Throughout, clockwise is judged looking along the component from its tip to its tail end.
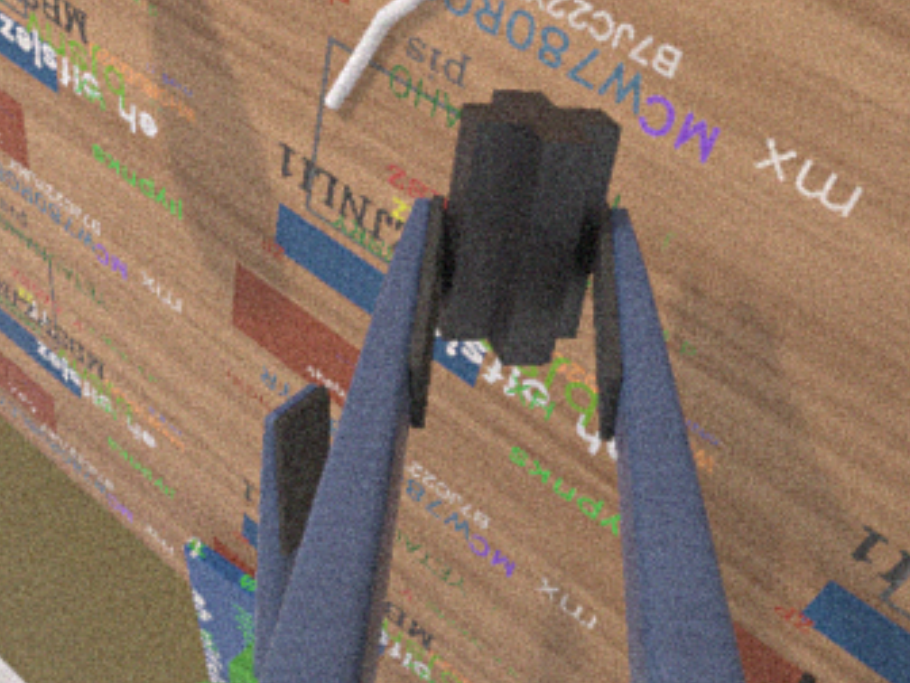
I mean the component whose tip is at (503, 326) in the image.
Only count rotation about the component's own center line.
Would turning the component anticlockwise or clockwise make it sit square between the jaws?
Anticlockwise
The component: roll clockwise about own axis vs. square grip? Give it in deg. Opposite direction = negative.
+20
